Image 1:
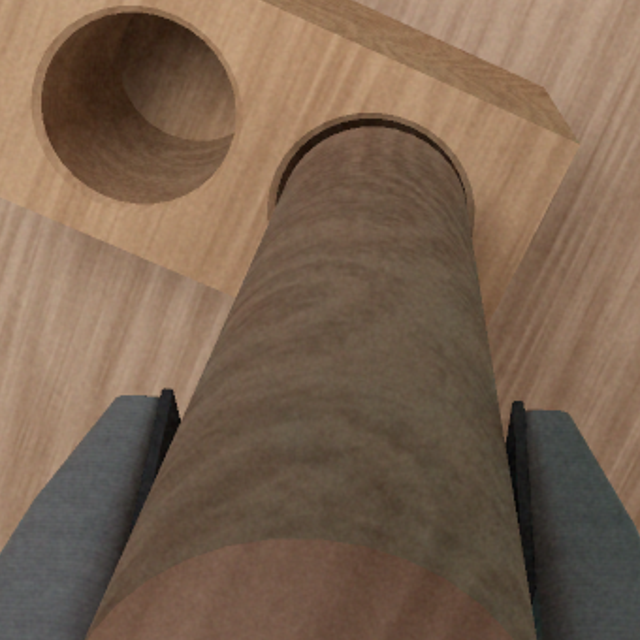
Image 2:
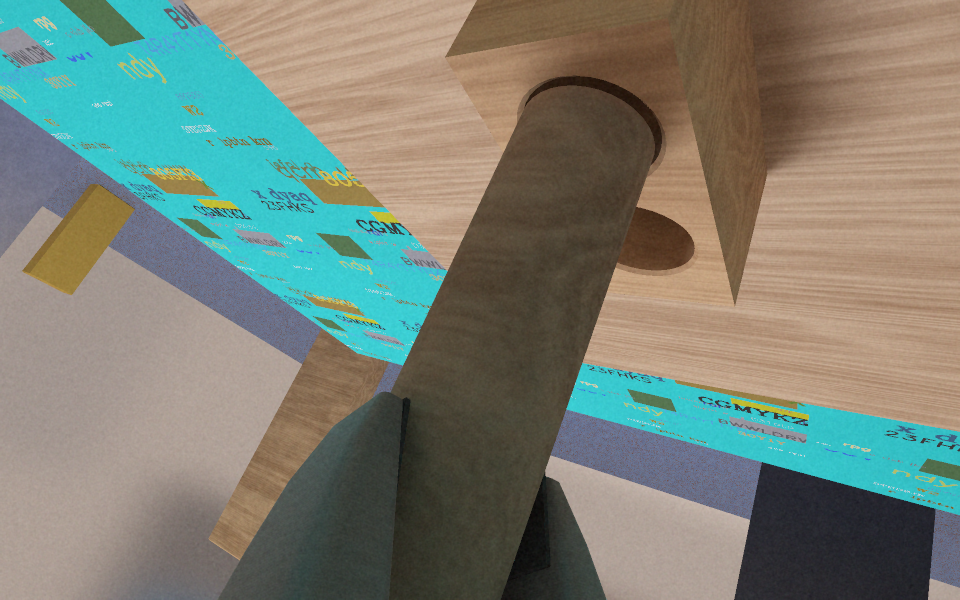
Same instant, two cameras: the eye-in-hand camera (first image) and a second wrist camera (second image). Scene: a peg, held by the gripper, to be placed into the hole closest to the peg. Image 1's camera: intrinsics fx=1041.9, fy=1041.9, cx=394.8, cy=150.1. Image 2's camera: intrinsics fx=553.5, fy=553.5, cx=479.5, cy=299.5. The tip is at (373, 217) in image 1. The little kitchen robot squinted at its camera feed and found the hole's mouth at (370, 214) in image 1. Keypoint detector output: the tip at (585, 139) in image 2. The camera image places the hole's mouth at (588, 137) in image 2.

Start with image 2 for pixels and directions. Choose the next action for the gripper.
It's lined up and straight, so slide it straight in.

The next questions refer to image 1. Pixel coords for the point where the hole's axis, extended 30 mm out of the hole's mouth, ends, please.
(360, 284)

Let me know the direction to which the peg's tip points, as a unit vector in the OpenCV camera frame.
[0.02, -0.24, 0.97]

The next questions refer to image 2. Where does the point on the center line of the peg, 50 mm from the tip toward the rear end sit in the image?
(500, 348)

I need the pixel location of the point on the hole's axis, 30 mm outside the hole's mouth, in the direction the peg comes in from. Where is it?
(541, 252)

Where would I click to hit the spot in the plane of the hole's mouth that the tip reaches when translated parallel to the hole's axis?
(587, 135)

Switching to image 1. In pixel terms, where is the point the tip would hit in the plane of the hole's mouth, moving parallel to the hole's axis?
(374, 215)
